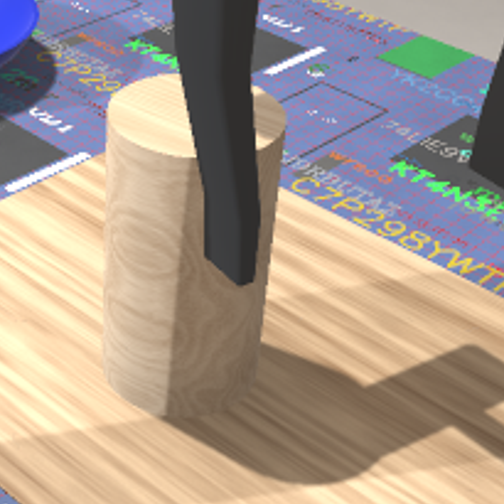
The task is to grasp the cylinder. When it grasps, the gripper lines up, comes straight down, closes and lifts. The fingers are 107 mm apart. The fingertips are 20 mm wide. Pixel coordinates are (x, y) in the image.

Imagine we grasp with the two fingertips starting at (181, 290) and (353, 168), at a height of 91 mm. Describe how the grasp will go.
It slips out as the fingers close.
